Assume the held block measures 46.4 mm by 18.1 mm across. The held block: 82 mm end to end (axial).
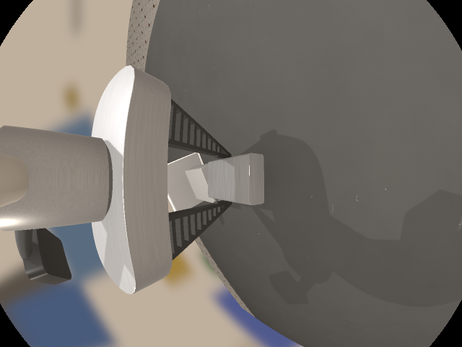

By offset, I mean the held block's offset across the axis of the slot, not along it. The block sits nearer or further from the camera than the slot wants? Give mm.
Nearer, 3 mm.

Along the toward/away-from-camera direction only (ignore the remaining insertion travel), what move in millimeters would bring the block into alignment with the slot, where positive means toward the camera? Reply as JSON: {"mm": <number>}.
{"mm": -3}

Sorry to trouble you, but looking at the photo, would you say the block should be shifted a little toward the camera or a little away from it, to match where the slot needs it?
away

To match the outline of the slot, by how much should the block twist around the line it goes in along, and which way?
Anticlockwise, 24°.

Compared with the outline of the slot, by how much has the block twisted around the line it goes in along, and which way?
Clockwise, 24°.

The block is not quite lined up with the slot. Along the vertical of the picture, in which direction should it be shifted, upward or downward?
Downward
